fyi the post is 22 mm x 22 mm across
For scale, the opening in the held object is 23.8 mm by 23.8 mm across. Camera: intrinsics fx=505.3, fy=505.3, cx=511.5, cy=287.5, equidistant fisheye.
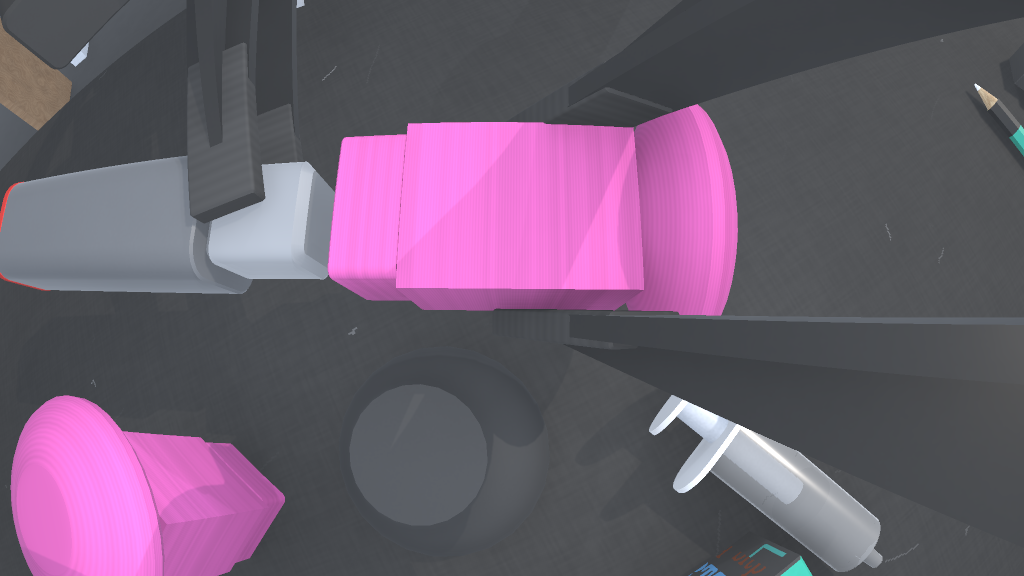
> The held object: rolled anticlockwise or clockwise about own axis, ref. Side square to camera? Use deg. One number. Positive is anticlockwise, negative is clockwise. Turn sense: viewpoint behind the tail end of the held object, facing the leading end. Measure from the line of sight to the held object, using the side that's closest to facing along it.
-18
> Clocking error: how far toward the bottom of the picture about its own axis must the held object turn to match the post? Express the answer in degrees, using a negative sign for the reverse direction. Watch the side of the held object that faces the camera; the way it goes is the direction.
0
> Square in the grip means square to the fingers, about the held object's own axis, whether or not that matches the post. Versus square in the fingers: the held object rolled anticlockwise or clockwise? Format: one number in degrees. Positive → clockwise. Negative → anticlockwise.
9
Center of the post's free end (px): (323, 222)
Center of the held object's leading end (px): (355, 224)
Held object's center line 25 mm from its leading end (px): (471, 223)
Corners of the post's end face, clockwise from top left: (313, 168), (340, 198), (333, 271), (303, 252)
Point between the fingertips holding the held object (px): (524, 230)
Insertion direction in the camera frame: [-1.00, -0.01, 0.00]
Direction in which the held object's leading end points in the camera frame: [-1.00, -0.01, 0.00]
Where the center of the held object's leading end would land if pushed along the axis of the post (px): (322, 225)
